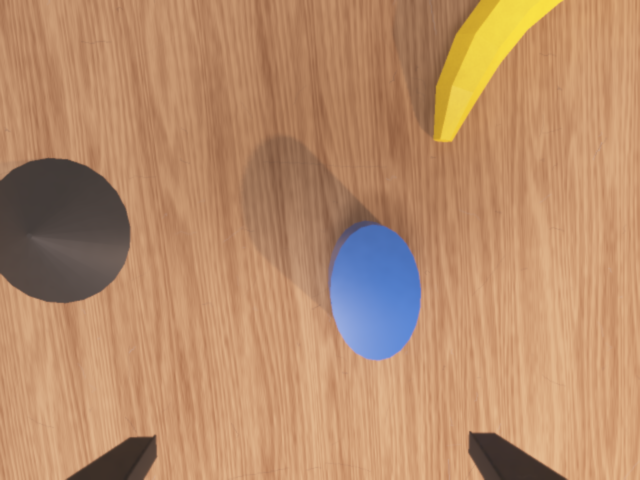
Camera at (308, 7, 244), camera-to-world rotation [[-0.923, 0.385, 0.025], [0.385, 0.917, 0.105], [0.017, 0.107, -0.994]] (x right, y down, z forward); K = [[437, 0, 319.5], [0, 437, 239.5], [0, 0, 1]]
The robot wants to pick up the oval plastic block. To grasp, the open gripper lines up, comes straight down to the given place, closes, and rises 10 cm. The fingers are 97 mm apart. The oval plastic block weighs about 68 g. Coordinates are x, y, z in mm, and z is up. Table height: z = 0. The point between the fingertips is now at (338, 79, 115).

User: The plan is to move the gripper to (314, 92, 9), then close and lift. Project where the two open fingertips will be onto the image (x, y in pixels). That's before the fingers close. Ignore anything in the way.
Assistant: (274, 339) and (448, 338)

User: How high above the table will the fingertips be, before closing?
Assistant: 9 mm

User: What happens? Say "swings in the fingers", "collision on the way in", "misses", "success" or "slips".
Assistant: slips

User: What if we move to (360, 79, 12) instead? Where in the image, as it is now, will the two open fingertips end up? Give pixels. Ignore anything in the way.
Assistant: (187, 351) and (364, 350)

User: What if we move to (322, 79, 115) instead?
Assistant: (204, 426) and (516, 422)

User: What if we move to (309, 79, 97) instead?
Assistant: (252, 383) and (526, 381)
